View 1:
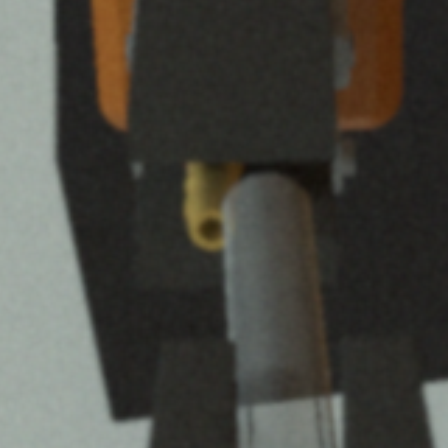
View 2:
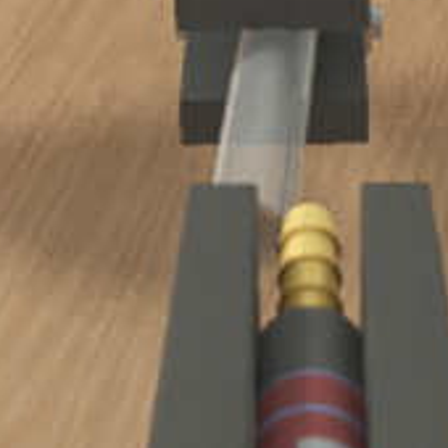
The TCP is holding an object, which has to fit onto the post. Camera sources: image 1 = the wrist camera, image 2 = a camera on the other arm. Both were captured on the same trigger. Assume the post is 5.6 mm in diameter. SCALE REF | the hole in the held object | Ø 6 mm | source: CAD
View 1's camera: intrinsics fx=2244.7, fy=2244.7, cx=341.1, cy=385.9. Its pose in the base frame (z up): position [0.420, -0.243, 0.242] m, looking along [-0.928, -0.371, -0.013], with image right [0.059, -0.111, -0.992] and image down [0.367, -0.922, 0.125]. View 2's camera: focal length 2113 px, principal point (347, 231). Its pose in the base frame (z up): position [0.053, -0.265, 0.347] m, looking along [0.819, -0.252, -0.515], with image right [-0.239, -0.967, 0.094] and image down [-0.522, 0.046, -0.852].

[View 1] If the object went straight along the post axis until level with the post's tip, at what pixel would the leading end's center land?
(266, 178)
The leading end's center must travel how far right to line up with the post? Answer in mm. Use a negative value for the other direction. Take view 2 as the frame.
5.5
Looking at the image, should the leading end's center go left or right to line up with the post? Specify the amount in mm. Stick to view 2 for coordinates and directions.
5.5 mm right
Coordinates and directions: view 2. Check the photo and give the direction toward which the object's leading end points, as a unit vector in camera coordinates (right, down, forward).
[-0.04, 0.53, -0.85]
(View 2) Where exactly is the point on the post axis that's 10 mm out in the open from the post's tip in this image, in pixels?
(308, 164)
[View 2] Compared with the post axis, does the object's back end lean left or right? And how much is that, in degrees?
4° right
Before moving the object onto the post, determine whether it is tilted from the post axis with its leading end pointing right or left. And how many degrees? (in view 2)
4° left
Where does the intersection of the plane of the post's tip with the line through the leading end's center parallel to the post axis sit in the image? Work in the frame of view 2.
(246, 275)
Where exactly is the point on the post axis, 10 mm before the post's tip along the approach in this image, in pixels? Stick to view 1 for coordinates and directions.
(210, 283)
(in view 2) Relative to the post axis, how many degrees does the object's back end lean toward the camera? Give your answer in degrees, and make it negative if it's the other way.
-2
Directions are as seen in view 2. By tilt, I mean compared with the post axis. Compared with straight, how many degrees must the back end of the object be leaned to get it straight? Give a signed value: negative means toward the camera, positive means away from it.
-2°
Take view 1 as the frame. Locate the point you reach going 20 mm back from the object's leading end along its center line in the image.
(277, 333)
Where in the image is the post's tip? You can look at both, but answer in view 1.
(212, 229)
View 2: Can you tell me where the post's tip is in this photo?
(309, 224)
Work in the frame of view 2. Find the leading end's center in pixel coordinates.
(248, 237)
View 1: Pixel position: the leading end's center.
(266, 208)
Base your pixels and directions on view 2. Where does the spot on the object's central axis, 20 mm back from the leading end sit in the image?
(264, 132)
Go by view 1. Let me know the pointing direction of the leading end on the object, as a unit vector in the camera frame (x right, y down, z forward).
[-0.07, -0.61, 0.79]
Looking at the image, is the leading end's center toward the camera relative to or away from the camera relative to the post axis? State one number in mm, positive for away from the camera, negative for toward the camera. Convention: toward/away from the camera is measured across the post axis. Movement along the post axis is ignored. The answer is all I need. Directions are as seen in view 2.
5.6
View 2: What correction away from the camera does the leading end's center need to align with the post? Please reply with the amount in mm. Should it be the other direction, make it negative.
-5.6
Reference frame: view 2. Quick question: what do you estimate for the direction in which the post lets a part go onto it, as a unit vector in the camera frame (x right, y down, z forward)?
[0.02, 0.56, -0.83]
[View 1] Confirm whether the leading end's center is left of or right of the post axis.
right
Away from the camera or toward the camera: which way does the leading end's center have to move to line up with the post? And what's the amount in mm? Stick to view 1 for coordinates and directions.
5.9 mm away
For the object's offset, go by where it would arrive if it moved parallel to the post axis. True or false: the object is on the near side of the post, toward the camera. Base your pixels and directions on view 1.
True
